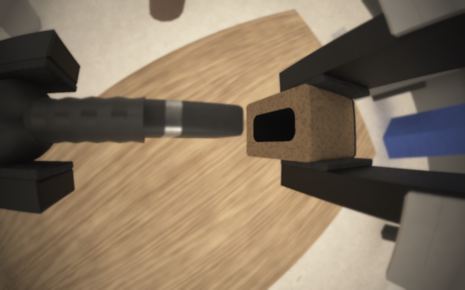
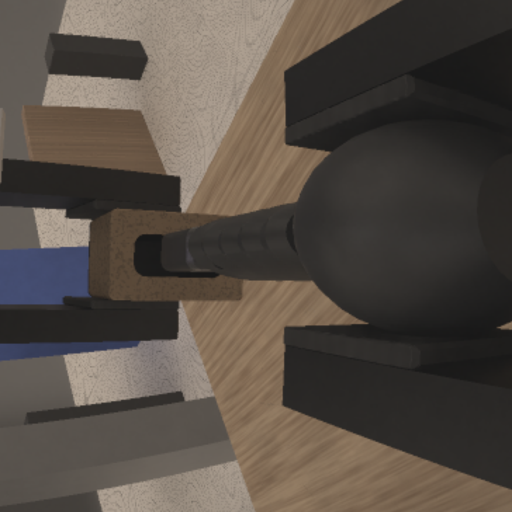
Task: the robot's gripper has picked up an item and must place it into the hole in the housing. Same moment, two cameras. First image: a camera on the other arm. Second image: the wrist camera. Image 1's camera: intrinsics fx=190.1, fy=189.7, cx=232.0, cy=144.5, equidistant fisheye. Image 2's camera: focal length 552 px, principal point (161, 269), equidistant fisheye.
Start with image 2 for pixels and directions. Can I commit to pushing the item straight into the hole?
Yes. It's lined up and straight, so guide it straight in.
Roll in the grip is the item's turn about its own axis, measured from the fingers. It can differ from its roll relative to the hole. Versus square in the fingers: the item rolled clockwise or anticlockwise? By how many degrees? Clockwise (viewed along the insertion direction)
0 degrees
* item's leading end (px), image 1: (227, 124)
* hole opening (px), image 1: (271, 126)
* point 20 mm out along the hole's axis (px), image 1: (211, 123)
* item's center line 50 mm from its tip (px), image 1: (49, 121)
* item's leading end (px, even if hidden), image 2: (206, 253)
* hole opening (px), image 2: (180, 256)
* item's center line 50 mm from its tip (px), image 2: (362, 237)
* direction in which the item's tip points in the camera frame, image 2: [-0.32, 0.01, 0.95]
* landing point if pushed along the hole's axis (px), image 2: (180, 256)
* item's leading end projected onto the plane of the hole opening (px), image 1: (271, 126)
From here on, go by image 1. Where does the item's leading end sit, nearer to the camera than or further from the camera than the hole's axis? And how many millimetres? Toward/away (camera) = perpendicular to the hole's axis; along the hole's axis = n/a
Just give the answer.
0.0 mm
